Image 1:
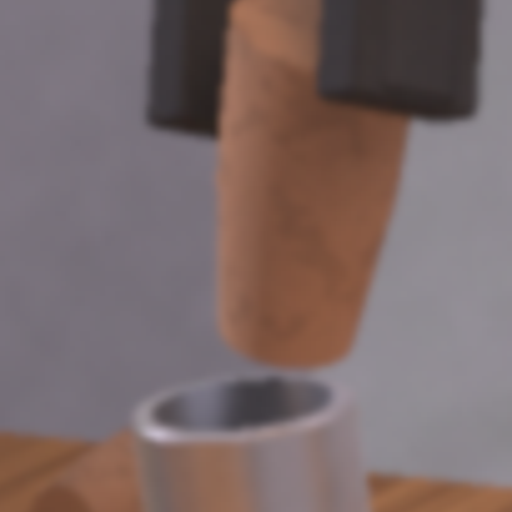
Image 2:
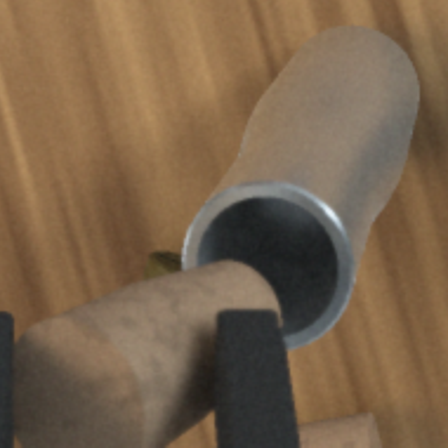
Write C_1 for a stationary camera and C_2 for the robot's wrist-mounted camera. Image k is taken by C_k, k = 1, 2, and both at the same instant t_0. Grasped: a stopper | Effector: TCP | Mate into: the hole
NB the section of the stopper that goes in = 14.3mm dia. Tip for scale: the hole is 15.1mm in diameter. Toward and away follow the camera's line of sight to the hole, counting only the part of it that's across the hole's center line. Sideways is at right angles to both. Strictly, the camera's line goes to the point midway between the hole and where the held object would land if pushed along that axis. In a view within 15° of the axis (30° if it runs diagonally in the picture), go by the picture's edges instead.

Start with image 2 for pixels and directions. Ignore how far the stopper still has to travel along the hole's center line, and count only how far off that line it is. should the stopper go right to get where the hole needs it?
yes

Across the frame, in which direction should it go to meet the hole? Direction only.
right

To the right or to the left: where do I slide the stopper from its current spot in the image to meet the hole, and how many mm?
To the right, 1 mm

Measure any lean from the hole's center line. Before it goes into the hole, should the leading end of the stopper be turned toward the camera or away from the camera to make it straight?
away

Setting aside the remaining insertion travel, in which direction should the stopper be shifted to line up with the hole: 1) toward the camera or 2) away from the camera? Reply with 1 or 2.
1

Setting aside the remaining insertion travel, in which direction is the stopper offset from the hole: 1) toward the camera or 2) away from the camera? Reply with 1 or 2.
2

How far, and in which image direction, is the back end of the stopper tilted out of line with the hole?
18° to the left

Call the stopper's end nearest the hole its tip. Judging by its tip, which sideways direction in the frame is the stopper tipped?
Right
